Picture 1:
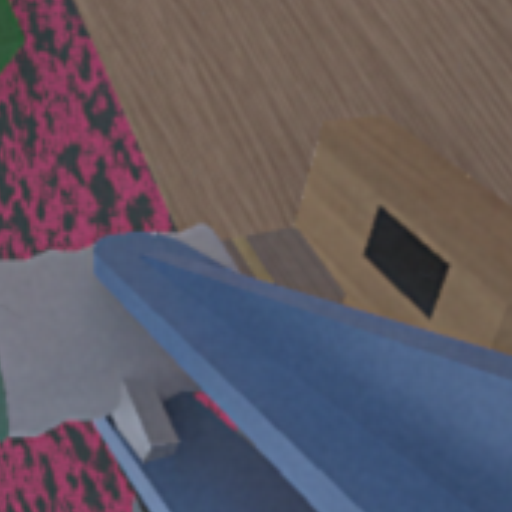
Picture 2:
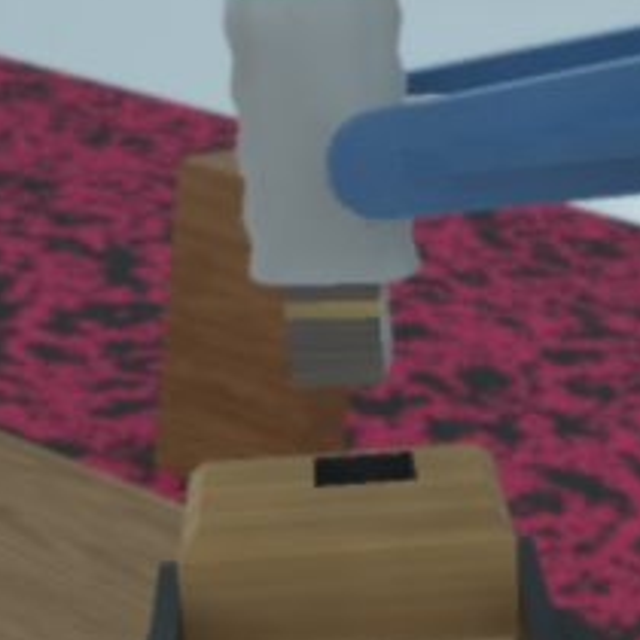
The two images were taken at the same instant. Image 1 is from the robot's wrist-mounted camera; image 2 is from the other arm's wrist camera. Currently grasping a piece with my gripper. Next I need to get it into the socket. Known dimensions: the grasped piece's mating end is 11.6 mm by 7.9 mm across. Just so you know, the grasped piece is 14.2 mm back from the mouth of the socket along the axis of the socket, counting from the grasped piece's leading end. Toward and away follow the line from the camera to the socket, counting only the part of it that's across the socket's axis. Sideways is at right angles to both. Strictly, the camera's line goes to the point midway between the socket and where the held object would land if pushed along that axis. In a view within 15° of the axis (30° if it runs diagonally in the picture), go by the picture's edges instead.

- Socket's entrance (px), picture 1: x=403, y=260
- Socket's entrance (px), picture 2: x=364, y=468
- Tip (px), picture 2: x=343, y=374
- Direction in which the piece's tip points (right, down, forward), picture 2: [0.06, 0.92, 0.38]
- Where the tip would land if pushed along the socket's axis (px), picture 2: x=350, y=476
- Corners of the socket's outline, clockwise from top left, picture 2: x=313, y=458, x=412, y=450, x=417, y=479, x=314, y=487
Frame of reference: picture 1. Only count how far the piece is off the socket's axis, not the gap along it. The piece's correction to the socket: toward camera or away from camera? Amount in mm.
Toward camera, 3 mm.
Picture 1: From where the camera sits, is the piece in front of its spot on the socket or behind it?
behind
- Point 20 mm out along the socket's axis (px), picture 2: x=355, y=323
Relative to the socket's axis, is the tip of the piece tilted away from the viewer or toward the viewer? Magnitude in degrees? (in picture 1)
2.4° toward
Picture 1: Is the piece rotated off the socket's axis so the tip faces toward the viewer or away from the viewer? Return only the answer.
Toward
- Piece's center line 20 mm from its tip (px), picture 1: x=188, y=305
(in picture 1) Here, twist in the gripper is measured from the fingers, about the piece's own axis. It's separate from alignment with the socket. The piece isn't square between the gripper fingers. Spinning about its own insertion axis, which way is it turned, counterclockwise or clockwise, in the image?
clockwise
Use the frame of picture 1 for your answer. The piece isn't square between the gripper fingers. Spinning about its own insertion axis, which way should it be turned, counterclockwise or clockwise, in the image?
counterclockwise
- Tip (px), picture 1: x=312, y=278
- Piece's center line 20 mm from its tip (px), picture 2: x=330, y=222
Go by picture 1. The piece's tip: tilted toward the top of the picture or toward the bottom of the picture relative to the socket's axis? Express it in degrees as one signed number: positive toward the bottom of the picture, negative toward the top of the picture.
-0.7
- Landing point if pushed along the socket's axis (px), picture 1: x=389, y=263
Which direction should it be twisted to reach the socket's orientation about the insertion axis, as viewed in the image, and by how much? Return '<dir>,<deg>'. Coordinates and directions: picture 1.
counterclockwise,10.5
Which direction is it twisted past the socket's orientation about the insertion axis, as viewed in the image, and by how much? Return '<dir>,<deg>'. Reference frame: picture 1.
clockwise,10.5
